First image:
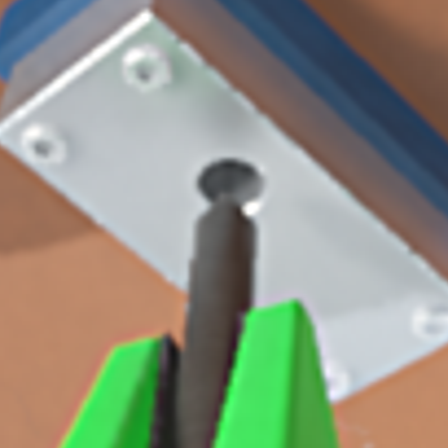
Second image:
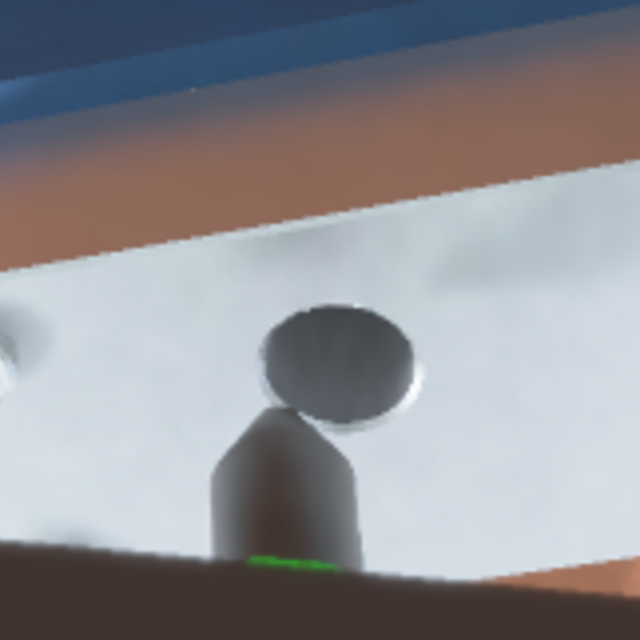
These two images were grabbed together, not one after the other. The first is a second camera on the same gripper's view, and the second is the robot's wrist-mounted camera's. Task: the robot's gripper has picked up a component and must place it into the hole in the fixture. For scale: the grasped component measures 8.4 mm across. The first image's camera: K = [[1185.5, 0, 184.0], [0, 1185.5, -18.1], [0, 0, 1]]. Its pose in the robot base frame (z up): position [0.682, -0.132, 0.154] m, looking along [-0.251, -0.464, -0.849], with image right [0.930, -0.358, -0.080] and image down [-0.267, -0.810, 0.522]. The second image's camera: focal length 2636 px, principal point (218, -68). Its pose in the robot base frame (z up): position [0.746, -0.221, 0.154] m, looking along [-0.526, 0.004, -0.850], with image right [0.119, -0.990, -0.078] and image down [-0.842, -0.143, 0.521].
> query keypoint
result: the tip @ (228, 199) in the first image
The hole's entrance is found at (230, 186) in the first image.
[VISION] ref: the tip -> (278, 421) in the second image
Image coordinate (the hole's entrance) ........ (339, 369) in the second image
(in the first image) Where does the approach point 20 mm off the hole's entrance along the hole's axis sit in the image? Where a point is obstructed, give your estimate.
(223, 296)
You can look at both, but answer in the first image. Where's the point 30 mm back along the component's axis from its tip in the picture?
(213, 408)
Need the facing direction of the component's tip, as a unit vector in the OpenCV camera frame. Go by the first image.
[0.08, -0.62, 0.78]
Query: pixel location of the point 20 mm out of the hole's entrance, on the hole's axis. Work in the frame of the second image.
(324, 613)
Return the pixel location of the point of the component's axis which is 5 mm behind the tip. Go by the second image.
(282, 485)
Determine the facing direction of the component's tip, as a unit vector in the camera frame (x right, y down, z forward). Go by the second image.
[-0.03, -0.57, 0.82]
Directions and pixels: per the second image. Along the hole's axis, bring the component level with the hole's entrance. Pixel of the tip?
(284, 346)
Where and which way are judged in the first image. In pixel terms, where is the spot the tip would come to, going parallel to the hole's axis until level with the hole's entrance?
(230, 165)
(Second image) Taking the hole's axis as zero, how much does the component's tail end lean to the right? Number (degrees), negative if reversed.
6
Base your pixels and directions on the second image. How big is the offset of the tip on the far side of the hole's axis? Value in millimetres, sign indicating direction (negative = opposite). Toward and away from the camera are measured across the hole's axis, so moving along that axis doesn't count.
-1.5
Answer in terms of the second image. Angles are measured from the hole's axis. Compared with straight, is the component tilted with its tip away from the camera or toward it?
It's tilted with its tip toward the camera.
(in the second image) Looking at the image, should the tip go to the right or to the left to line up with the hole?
right
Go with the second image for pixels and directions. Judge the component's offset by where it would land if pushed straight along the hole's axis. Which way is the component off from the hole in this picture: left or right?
left
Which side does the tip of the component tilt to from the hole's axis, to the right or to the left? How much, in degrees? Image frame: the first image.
0 degrees
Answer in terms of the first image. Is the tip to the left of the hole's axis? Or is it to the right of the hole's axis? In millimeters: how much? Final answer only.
left, 0.2 mm
